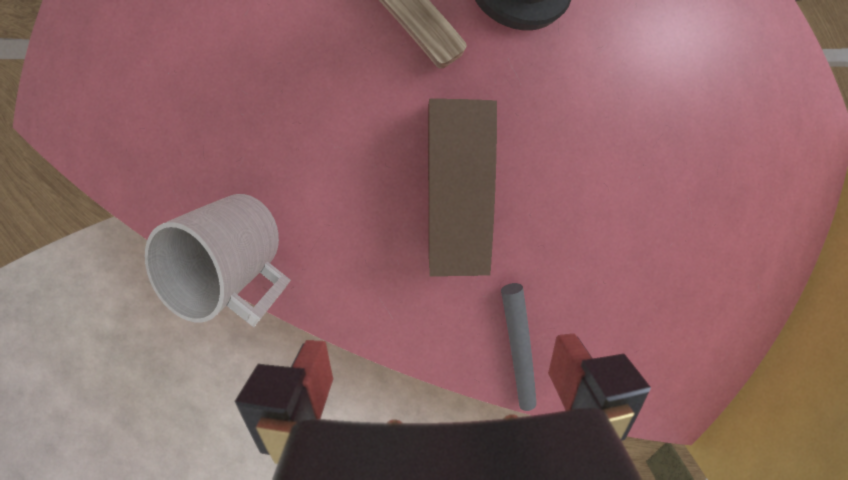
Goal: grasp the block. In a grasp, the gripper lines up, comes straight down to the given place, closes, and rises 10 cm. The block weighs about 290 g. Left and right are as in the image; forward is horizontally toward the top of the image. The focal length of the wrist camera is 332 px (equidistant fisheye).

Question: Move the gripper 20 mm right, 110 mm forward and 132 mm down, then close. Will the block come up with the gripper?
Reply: Yes

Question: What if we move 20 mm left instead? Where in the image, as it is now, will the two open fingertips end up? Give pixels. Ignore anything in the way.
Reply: (289, 357) and (510, 358)

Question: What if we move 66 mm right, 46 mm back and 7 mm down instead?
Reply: (466, 418) and (628, 394)

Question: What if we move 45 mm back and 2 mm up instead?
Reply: (342, 426) and (535, 420)

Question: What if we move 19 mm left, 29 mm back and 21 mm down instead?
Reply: (313, 374) and (496, 375)
